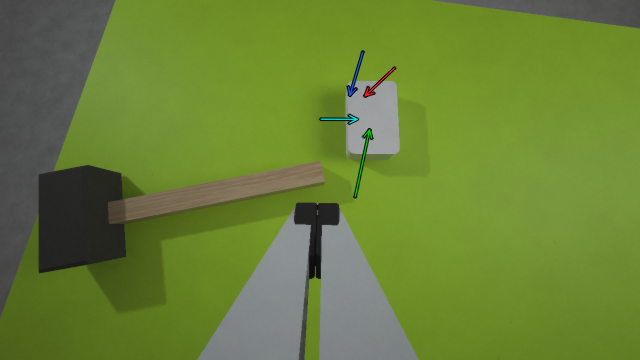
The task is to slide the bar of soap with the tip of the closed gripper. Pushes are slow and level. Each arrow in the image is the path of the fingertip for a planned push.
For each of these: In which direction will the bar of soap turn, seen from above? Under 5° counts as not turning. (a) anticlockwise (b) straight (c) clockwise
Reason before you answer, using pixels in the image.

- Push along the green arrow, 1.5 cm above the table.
Center of mass: (370, 121)
Path: (355, 196) to (369, 129)
The line of the push goes through the center of mass.
That leaves almost no lever to turn it.
Answer: b
